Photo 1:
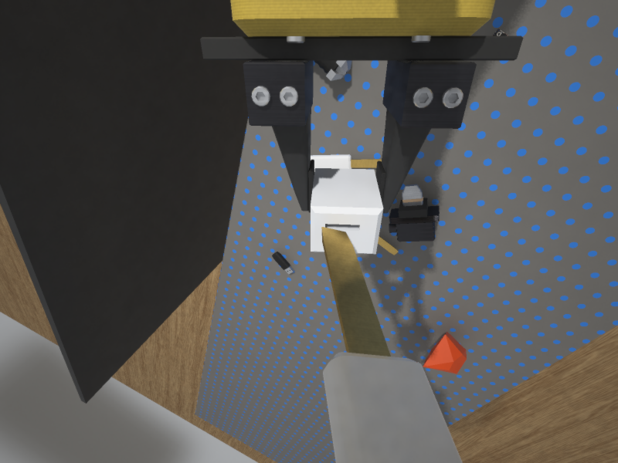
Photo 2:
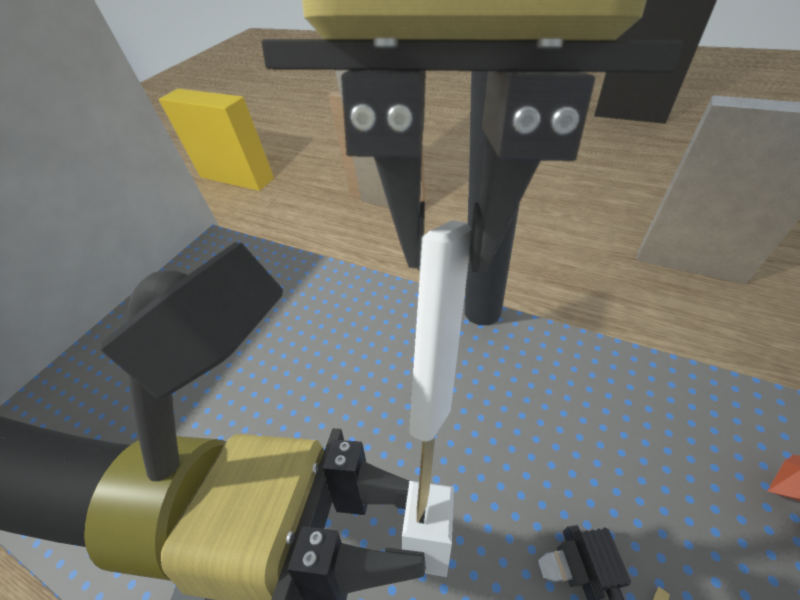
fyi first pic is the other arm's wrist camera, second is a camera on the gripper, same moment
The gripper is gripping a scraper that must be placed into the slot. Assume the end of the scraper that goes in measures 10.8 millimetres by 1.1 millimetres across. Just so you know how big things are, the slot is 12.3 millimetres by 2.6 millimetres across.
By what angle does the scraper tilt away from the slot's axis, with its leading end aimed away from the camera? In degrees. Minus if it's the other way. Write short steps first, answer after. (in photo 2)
Leading end at [421, 514]
50 mm back along its center line: [430, 423]
If it were straight, that would be at [426, 441]
The difference has a component of 19.3 px further from the camera
At about 2.23 px/mm, that's 19.3 / 2.23 = 8.7 mm
Its tail end leans asin(8.7 / 50) = 10° that way, so its leading end points nearer to the camera
Answer: -10
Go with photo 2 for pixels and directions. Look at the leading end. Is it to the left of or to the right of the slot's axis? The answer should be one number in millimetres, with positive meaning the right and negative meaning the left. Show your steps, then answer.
Leading end at [421, 514], slot at [422, 509]
Gap along the axis ≈ 1.8 mm
Pushed straight in, it lands at [421, 516]
Its miss has a component of 0.6 px to the left
Scale that way ≈ 2.29 px/mm
Offset = 0.6 / 2.29 = 0.3 mm
Answer: -0.3
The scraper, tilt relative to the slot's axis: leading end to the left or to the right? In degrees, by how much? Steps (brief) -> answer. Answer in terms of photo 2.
Leading end at [421, 514]
50 mm back along its center line: [430, 423]
If it were straight, that would be at [426, 441]
The difference has a component of 3.3 px to the right
At about 2.7 px/mm, that's 3.3 / 2.7 = 1.2 mm
Its tail end leans asin(1.2 / 50) = 1° that way, so its leading end points to the left
Answer: Left, 1°
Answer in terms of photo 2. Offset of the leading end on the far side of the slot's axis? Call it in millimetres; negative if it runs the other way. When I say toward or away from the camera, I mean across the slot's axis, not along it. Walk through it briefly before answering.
Photo 2: leading end at [421, 514], slot at [422, 509]
Photo 1: leading end at [333, 229], slot at [342, 227]
Let g be the gap along the axis, d the offset away from photo 2's camera, and s the offset to the right in photo 2
s ≈ -0.2 mm
In photo 2 it looks -1.8 mm out along the axis: 0.48 g + 0.88 d = -1.8
In photo 1 it looks 0.8 mm out along the axis: 0.58 g + 0.03 d + 0.81 s = 0.8
Solving: g = 1.8 mm, d = -3.0 mm
Answer: -3.0
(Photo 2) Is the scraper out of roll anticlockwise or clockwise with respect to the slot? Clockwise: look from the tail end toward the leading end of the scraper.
Clockwise
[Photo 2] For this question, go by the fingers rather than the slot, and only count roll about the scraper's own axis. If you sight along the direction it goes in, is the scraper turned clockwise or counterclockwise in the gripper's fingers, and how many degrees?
Clockwise, 24 degrees
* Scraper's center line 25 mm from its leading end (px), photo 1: [348, 281]
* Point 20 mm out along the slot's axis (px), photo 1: [343, 265]
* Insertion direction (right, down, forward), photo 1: [0.07, -0.59, 0.80]
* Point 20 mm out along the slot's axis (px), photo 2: [424, 483]
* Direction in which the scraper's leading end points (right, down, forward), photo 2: [-0.04, 0.91, 0.41]
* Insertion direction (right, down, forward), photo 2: [0.00, 0.83, 0.55]
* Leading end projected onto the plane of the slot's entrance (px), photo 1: [333, 226]
